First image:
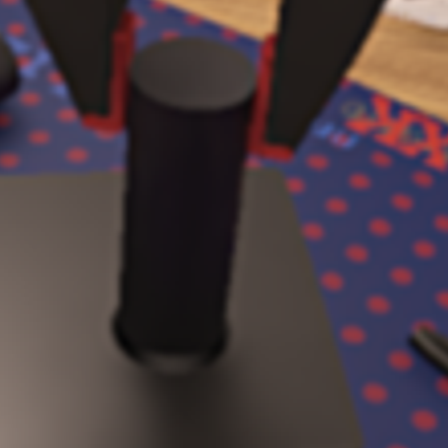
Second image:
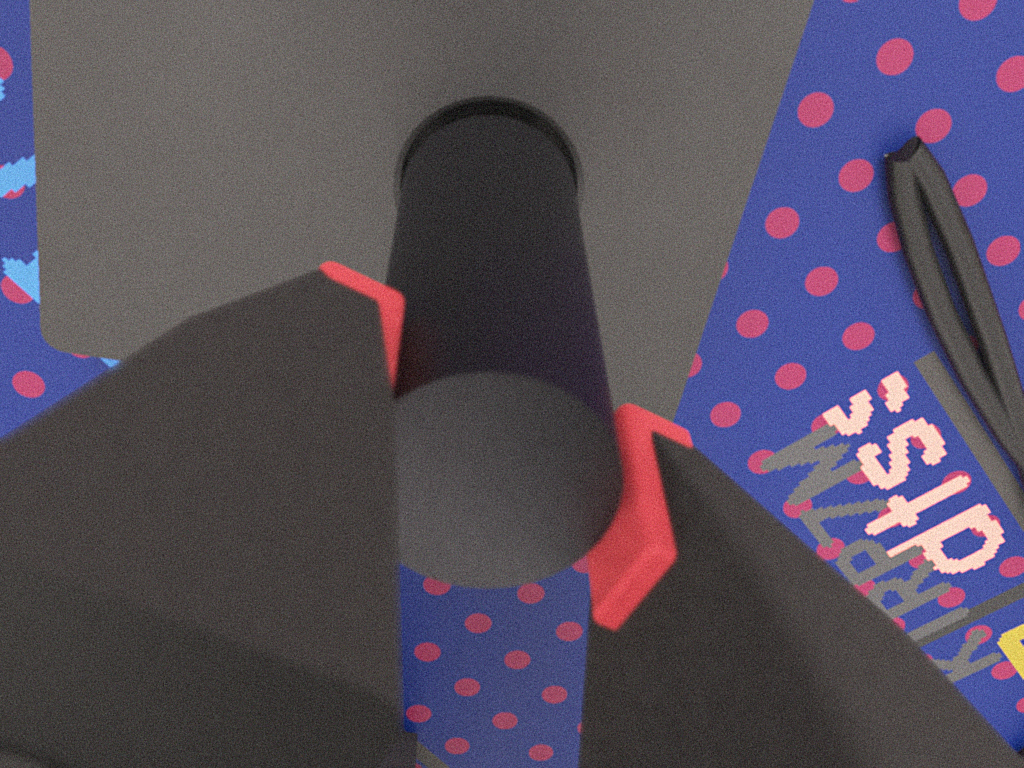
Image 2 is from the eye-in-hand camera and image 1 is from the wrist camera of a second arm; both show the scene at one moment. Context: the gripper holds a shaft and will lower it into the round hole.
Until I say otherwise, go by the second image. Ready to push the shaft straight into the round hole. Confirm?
Yes. It's lined up and straight, so slide it straight in.
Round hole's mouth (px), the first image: x=170, y=328
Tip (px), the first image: x=171, y=316
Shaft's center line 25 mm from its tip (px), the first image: x=179, y=228
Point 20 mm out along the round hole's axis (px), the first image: x=177, y=260
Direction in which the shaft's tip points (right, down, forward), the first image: [0.03, 0.64, 0.77]
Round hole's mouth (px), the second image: x=489, y=190
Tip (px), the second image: x=488, y=199
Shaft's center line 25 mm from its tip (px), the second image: x=488, y=284
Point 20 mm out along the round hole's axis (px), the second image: x=489, y=252
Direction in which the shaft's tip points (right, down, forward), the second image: [-0.02, -0.53, 0.85]
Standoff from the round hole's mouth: 3.5 mm
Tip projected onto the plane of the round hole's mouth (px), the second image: x=488, y=189
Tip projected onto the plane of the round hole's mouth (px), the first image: x=170, y=327
